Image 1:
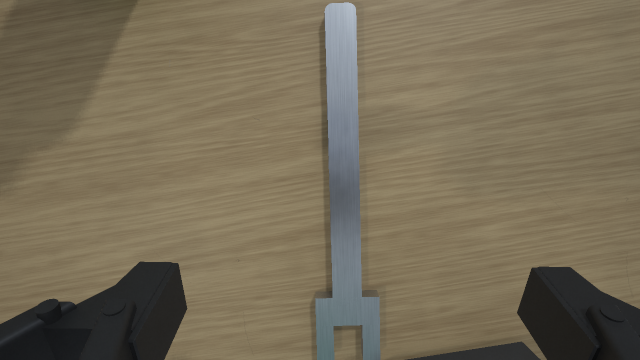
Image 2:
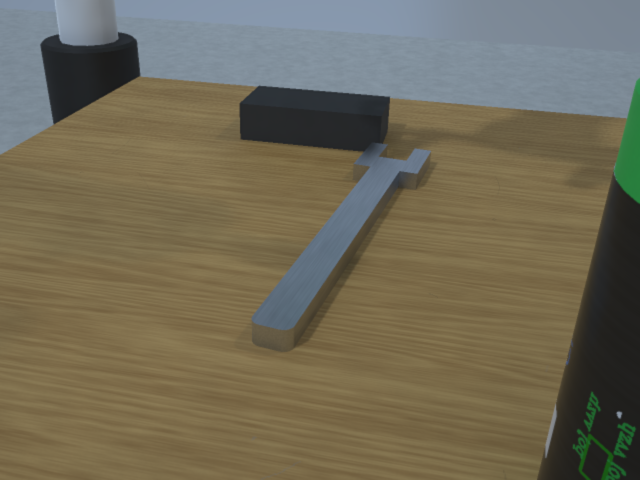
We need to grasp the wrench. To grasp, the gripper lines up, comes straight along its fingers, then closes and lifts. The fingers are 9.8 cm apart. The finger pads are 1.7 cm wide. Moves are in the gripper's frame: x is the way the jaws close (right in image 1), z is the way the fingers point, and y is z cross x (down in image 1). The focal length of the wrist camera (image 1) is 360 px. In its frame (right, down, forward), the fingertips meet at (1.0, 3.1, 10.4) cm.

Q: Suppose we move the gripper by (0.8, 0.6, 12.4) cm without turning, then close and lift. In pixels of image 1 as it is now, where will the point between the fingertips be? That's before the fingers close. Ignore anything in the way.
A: (350, 152)

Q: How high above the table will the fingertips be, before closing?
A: 0.7 cm

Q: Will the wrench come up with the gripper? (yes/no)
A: yes
